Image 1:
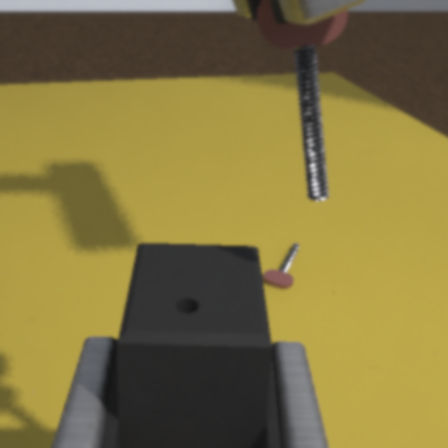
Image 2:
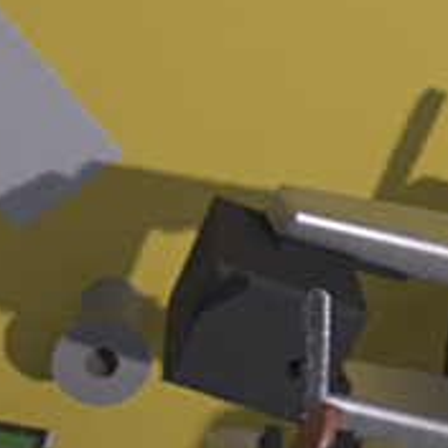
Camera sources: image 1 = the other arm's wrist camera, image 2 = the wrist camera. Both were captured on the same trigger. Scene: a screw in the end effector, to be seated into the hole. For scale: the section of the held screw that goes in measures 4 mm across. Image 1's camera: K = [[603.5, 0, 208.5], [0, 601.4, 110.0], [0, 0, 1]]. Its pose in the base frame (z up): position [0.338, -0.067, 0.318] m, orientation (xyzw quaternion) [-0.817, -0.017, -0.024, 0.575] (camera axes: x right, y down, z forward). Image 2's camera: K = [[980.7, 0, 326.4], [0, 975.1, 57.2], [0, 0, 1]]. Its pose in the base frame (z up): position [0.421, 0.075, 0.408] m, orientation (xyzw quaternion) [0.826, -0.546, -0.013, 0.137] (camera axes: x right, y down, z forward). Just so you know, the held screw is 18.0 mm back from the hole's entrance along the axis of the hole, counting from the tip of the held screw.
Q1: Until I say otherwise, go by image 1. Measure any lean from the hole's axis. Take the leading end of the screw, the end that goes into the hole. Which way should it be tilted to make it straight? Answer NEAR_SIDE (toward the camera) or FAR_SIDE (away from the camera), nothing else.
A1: FAR_SIDE
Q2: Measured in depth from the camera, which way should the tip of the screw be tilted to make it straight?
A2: Away from the camera
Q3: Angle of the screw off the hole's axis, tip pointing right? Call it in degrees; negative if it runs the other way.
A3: 10
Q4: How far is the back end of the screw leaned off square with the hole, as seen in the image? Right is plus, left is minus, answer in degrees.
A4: -10°
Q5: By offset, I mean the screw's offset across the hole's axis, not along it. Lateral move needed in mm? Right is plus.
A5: -21.7 mm
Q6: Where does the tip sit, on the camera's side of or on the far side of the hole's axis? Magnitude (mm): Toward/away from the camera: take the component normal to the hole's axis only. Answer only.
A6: far side, 10.2 mm
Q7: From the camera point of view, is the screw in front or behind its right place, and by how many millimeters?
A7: Behind, 10.2 mm
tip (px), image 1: (318, 197)
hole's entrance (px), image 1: (187, 305)
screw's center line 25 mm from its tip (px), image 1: (305, 60)
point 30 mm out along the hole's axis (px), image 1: (191, 148)
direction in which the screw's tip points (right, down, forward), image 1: [0.13, 0.96, 0.26]
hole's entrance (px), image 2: (296, 369)
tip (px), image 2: (317, 299)
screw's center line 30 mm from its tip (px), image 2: (310, 440)
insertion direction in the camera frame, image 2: [-0.11, -0.26, 0.96]
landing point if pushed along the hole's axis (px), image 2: (307, 248)
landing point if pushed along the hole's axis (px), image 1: (309, 282)
